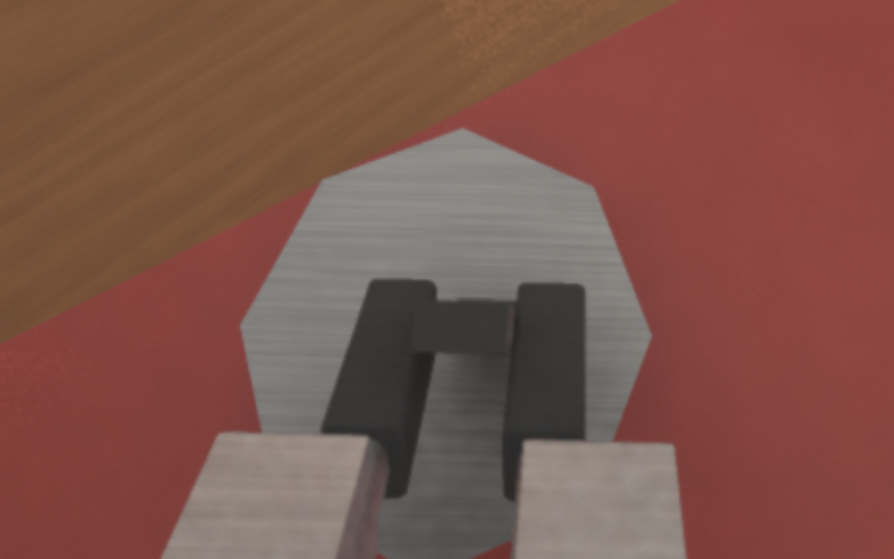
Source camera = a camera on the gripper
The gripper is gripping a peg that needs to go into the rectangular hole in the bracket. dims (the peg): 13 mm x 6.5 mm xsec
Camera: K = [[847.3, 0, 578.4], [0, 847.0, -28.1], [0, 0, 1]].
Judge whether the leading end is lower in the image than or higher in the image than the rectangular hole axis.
Lower
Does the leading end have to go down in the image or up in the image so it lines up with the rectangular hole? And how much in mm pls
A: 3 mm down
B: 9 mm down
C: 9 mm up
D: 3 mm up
D
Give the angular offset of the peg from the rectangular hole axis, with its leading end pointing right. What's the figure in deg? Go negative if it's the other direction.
0.0
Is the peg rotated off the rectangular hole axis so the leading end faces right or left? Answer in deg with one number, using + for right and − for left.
0.0
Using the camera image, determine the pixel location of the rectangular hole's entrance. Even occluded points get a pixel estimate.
[491, 321]
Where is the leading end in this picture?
[487, 335]
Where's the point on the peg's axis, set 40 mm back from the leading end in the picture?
[464, 327]
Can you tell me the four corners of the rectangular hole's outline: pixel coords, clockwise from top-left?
[457, 299], [528, 301], [526, 343], [453, 341]
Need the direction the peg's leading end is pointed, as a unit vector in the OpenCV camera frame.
[-0.01, 0.42, 0.91]
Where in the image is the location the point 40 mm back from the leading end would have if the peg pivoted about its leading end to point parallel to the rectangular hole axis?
[464, 327]
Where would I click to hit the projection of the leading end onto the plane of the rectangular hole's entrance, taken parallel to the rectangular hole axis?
[490, 336]
